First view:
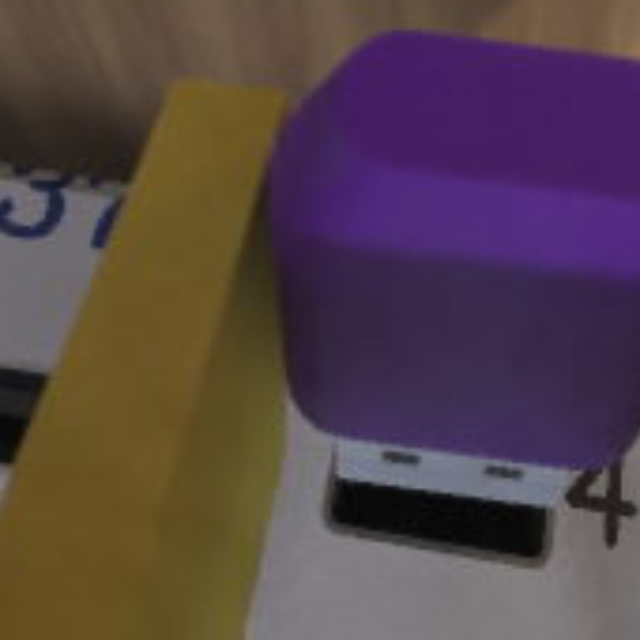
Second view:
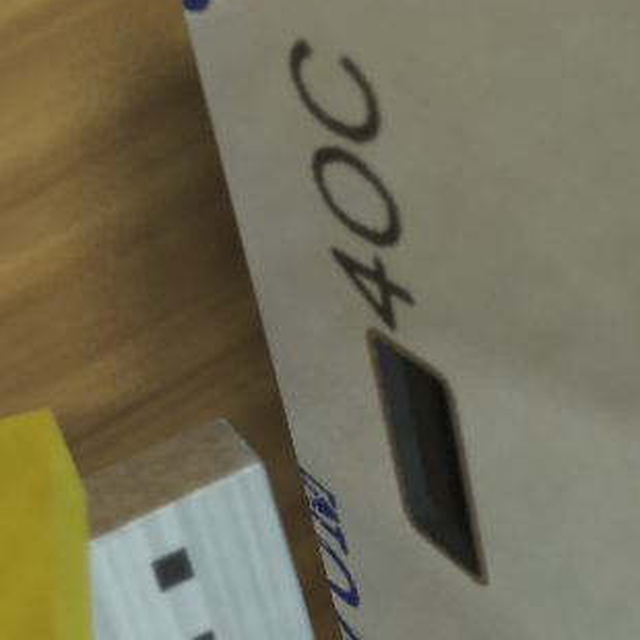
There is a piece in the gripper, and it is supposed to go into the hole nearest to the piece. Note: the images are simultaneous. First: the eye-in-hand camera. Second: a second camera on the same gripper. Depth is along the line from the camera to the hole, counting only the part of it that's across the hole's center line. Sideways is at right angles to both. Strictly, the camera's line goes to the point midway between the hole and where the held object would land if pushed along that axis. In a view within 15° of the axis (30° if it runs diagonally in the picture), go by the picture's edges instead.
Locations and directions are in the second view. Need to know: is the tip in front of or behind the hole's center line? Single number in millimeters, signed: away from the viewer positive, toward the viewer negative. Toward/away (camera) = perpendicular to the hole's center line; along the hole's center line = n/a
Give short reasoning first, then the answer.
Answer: Tip at (270, 531), hole at (427, 457)
Gap along the axis ≈ 8.8 mm
Pushed straight in, it lands at (417, 450)
Its miss has a component of 4.2 px away from the viewer
Scale that way ≈ 8.19 px/mm
Offset = 4.2 / 8.19 = 0.5 mm
=> 0.5

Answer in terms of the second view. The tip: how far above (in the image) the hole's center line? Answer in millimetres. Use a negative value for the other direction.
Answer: 0.5

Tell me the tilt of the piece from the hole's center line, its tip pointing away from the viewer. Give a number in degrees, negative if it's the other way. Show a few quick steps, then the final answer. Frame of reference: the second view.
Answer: If it were straight, the piece would be seen about 73° from end-on
It's seen about 77° from end-on
Its tail end leans 77 - 73 = 4° away from the viewer, so its tip points toward the viewer
=> -4
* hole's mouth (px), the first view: (441, 491)
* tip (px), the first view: (450, 449)
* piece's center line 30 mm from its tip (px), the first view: (497, 228)
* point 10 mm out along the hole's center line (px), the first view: (450, 459)
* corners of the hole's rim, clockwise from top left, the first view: (345, 426), (551, 462), (542, 560), (328, 522)
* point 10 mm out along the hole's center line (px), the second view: (257, 551)
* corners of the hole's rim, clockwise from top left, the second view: (371, 332), (446, 382), (483, 581), (411, 521)
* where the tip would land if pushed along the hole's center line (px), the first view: (442, 478)
